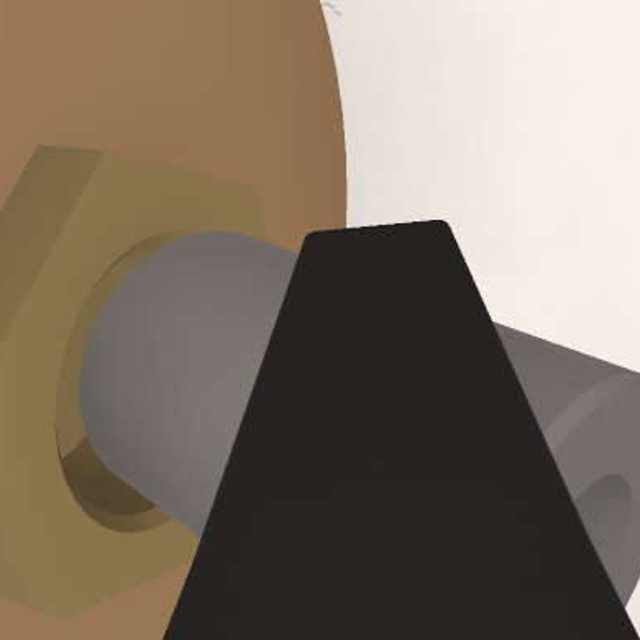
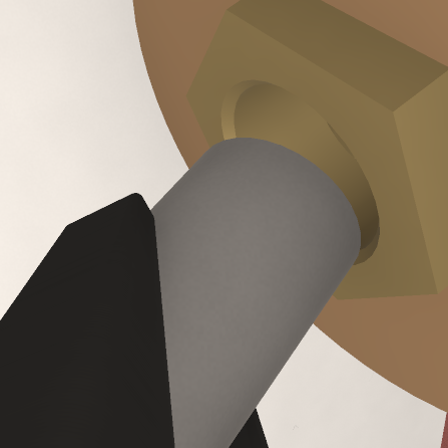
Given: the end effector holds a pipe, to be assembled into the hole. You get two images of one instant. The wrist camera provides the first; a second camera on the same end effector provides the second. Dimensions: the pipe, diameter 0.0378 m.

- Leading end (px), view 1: (204, 365)
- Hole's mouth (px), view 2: (291, 178)
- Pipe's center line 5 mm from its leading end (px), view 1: (226, 376)
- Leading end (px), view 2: (271, 214)
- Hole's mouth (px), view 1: (169, 383)
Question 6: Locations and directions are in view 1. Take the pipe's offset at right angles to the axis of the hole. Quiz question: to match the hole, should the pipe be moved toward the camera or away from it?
Away from it
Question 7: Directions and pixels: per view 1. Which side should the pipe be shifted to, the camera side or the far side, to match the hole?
The far side, 2.6 mm.
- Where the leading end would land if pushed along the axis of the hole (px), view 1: (164, 356)
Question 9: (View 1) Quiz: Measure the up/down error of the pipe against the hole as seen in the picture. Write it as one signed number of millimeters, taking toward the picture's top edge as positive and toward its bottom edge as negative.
+3.6 mm
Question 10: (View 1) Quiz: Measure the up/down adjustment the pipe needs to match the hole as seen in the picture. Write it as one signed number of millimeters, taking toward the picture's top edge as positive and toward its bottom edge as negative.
-3.6 mm
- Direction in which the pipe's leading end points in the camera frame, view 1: [-0.70, -0.32, 0.64]
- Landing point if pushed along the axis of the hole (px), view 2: (296, 195)
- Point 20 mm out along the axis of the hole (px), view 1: (287, 410)
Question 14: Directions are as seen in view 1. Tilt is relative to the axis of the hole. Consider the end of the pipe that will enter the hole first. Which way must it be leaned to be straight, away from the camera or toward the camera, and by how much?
Toward the camera, 15°
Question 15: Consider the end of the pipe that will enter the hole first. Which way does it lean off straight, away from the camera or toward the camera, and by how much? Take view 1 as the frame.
Away from the camera, 15°
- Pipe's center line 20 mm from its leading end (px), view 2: (217, 281)
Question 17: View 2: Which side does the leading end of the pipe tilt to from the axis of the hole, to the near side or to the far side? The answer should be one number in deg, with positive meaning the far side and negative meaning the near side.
15
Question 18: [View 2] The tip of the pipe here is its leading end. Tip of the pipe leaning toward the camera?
No
